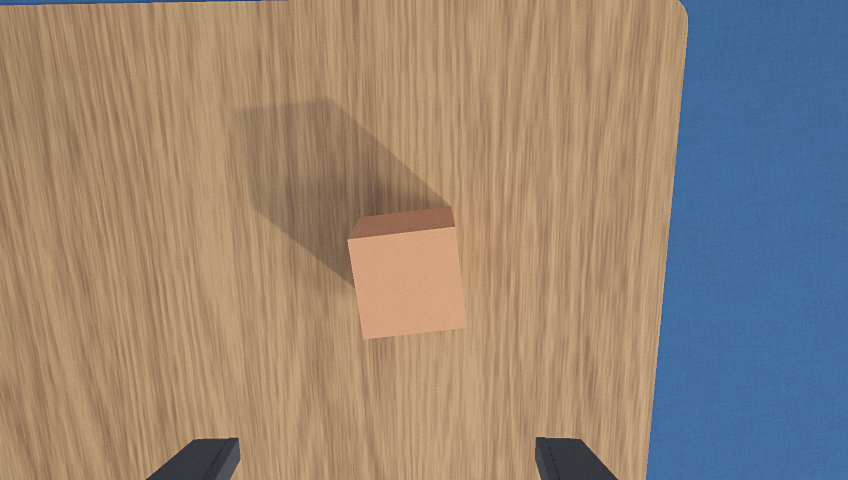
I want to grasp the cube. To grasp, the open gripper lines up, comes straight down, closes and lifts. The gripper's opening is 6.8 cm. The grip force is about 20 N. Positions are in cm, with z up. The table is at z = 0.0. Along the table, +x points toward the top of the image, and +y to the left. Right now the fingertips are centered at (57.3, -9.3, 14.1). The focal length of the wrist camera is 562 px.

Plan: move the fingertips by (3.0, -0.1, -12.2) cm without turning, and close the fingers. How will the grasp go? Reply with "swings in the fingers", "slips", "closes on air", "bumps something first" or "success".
slips

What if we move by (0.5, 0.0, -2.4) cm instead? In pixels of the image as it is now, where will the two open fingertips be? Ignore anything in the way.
(267, 378) and (518, 378)

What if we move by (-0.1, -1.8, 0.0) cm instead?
(318, 453) and (613, 452)
